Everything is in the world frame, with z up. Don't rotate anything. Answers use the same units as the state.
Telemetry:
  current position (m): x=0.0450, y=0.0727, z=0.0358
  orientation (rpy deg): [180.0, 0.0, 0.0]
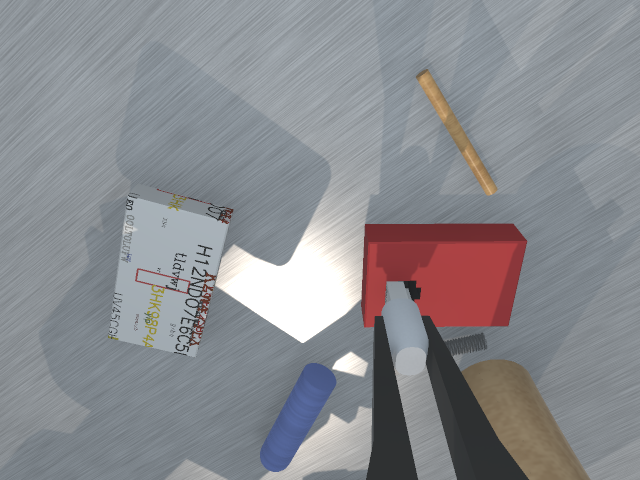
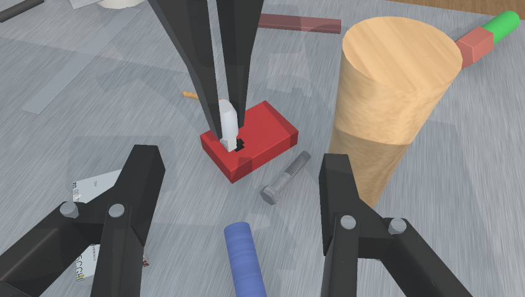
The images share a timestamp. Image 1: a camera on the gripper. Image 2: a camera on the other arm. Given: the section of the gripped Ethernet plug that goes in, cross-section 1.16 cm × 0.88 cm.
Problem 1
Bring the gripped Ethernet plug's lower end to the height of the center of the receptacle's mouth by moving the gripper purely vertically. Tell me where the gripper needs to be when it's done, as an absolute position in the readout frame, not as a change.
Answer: x=0.0450, y=0.0727, z=0.0342
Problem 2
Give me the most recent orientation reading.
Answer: [180.0, 0.0, 0.0]
